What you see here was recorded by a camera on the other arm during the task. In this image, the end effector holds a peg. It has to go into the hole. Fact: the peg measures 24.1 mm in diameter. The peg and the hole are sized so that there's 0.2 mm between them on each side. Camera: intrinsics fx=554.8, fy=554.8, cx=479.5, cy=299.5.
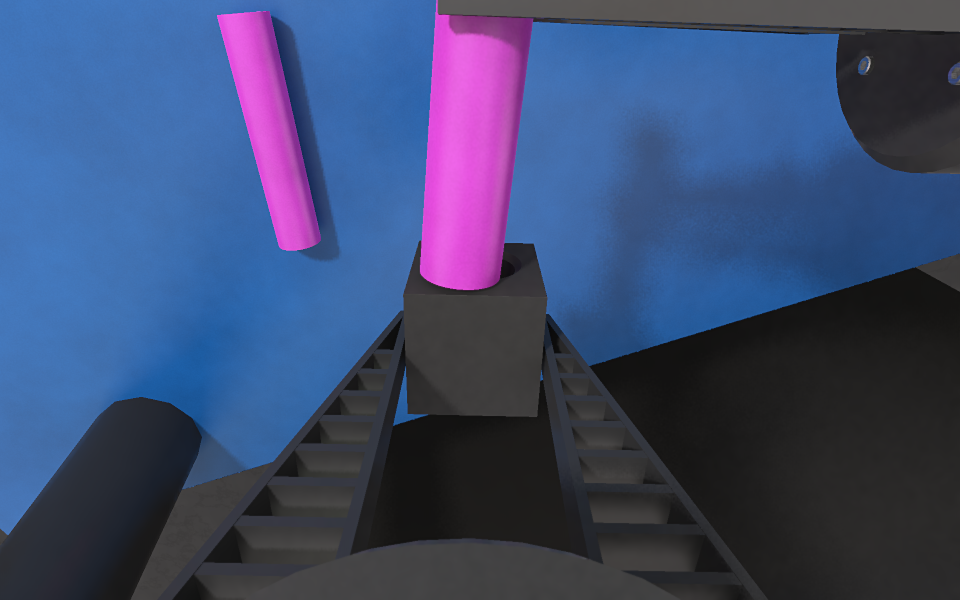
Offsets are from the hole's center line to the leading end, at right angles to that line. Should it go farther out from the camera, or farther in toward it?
Farther out from the camera, 12.7 mm.
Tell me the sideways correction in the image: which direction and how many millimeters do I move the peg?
Right, 5.3 mm
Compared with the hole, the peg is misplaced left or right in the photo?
Left
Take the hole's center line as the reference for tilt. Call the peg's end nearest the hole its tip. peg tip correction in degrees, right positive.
4
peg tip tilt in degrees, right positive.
-4
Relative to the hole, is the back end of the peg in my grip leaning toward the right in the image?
Yes
